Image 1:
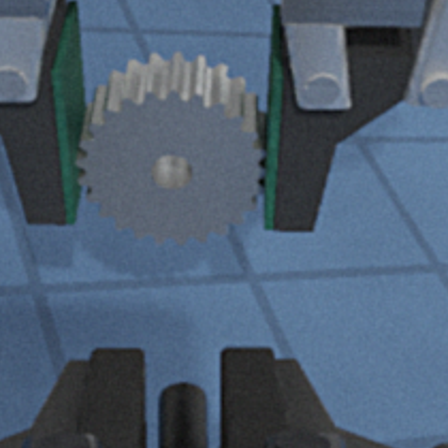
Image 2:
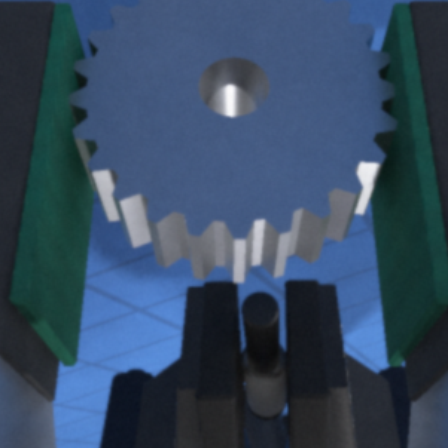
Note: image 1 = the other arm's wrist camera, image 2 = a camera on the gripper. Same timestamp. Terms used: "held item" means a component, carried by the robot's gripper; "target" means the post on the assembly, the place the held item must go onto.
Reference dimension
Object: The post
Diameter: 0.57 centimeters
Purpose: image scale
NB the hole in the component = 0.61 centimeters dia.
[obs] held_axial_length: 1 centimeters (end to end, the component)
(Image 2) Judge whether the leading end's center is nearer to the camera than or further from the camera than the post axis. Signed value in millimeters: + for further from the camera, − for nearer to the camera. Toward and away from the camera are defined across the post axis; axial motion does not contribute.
0.2
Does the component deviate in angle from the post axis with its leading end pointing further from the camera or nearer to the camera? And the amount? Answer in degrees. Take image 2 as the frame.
Further, 3°
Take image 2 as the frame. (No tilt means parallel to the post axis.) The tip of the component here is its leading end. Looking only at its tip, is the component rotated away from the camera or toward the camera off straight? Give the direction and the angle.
Away from the camera, 3°
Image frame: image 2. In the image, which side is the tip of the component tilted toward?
Left
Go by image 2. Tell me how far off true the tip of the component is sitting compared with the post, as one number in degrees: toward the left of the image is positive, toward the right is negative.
3°
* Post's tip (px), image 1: (182, 397)
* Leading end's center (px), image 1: (171, 172)
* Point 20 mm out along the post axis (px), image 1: (182, 287)
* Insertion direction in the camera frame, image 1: [0.00, 0.66, -0.75]
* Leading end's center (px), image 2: (233, 142)
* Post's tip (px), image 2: (260, 308)
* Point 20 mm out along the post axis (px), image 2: (256, 253)
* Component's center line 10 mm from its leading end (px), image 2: (233, 86)
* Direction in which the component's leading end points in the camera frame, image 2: [0.00, 0.52, 0.86]
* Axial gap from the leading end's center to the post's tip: 46.4 mm
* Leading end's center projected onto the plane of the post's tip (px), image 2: (250, 308)
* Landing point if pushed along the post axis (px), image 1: (170, 397)
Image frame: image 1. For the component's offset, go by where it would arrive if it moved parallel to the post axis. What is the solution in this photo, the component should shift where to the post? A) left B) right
B
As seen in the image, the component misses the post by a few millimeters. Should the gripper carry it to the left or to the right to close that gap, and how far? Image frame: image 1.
To the right, 1.4 mm
